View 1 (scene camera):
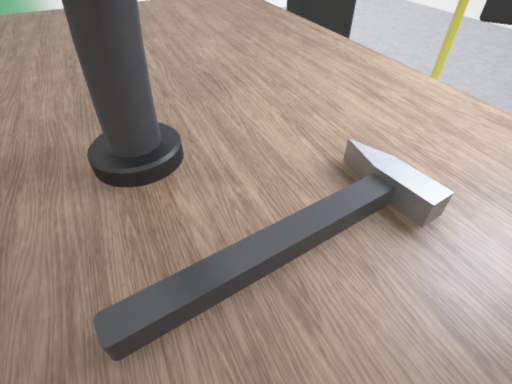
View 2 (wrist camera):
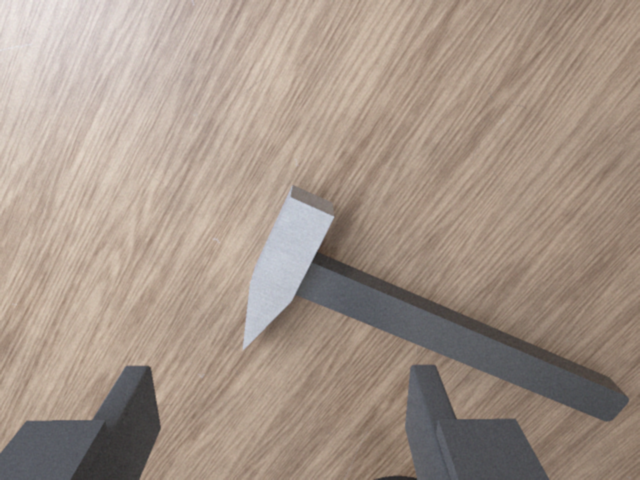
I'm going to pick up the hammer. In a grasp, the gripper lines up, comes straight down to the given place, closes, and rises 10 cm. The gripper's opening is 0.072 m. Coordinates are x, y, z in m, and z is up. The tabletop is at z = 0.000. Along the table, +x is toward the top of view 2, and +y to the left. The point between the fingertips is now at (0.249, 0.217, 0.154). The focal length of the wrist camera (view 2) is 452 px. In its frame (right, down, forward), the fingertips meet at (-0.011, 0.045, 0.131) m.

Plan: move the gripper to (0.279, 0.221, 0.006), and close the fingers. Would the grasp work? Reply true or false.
false

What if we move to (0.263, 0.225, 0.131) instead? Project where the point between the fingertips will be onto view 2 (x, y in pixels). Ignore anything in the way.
(261, 312)

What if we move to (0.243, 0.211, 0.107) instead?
(308, 324)

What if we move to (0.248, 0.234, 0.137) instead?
(235, 362)

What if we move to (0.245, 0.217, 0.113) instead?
(290, 329)

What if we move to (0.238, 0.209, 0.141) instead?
(311, 394)

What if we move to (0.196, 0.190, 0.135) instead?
(362, 473)

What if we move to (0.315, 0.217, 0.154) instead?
(273, 172)
